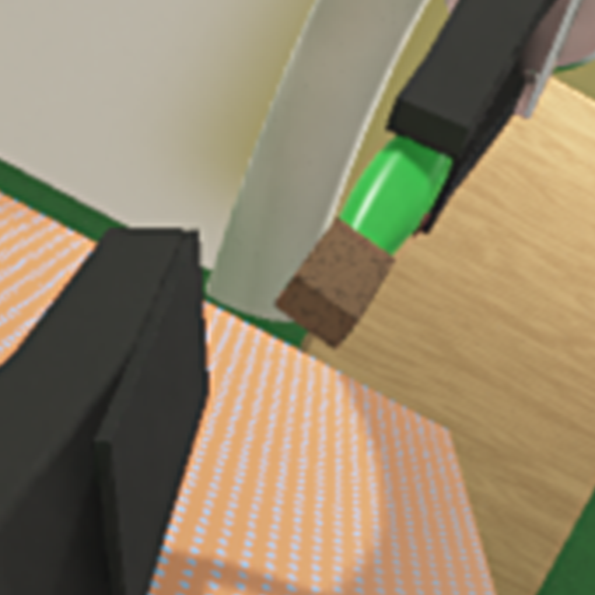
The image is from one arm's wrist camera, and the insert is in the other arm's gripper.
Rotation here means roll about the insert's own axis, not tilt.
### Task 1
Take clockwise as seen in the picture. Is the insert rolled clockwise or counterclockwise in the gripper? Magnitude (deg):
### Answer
Clockwise, 14.5°
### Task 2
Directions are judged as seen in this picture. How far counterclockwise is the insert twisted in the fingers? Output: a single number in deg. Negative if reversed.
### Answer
-14.5
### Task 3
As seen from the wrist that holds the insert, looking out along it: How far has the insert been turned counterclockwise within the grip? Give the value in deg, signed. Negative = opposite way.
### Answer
+14.5
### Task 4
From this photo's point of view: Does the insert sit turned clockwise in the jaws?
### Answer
Yes
